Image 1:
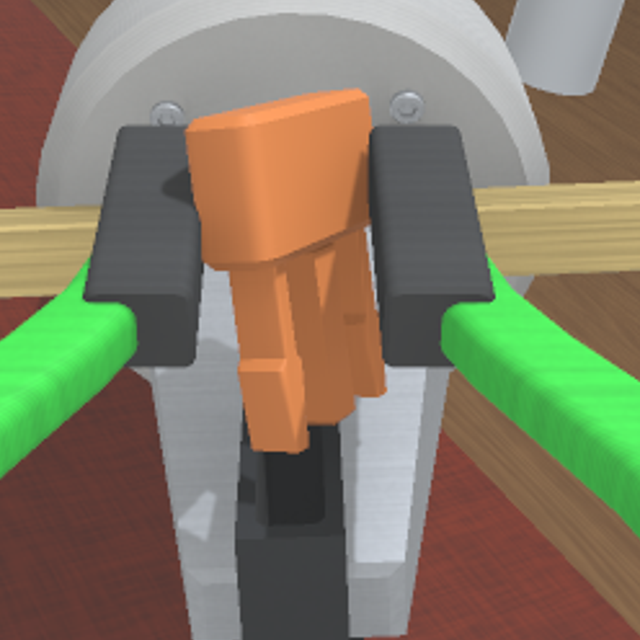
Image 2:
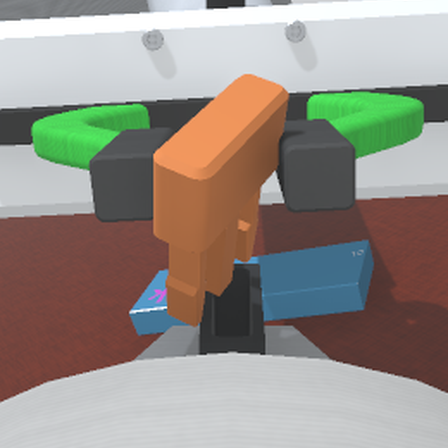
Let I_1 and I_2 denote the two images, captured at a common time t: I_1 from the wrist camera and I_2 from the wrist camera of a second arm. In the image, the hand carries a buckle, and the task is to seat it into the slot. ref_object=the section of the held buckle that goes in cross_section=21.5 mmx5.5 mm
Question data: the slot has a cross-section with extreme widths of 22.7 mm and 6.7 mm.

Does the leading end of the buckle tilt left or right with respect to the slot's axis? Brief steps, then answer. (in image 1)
Leading end at (323, 419)
30 mm back along its center line: (283, 126)
If it were straight, that would be at (309, 145)
The difference has a component of 24.3 px left
At about 10.28 px/mm, that's 24.3 / 10.28 = 2.4 mm
Its back end leans asin(2.4 / 30) = 5° that way, so its leading end points right
=> Right
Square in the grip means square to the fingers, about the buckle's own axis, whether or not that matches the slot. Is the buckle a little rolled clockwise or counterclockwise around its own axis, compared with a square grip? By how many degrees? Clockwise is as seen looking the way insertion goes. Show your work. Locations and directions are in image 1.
Across its leading end, its midline runs from (299, 418) to (346, 420)
Square in the fingers, that would run from (296, 422) to (349, 415)
So it's rolled about 30° clockwise
=> Clockwise, 30 degrees
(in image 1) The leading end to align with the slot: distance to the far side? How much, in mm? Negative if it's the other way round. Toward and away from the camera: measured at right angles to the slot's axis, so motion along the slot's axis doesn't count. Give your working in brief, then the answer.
Image 1: leading end at (323, 419), slot at (290, 452)
Image 2: leading end at (211, 283), slot at (232, 299)
Let g be the gap along the axis, d the offset away from image 1's camera, and s the offset to the right in image 1
s ≈ 3.5 mm
In image 1 it looks 3.1 mm out along the axis: 0.82 g + 0.57 d - 0.01 s = 3.1
In image 2 it looks 2.6 mm out along the axis: 0.86 g - 0.51 d - 0.01 s = 2.6
Solving: g = 3.4 mm, d = 0.6 mm
=> -0.6
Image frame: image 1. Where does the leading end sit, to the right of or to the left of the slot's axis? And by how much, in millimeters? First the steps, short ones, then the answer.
Leading end at (323, 419), slot at (290, 452)
Gap along the axis ≈ 3.4 mm
Pushed straight in, it lands at (324, 447)
Its miss has a component of 34.3 px right
Scale that way ≈ 9.8 px/mm
Offset = 34.3 / 9.8 = 3.5 mm
=> Right, 3.5 mm
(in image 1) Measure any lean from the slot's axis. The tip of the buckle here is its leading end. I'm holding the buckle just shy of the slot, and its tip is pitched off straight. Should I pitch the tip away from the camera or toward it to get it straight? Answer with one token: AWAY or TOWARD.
AWAY
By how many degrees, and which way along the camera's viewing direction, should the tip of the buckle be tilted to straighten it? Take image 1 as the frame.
17° away from the camera
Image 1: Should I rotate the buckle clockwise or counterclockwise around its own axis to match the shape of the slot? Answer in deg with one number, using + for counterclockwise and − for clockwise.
28
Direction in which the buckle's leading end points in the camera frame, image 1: [0.13, 0.99, 0.04]
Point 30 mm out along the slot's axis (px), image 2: (231, 125)
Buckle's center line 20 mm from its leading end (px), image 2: (219, 189)
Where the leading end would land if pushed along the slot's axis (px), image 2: (211, 301)
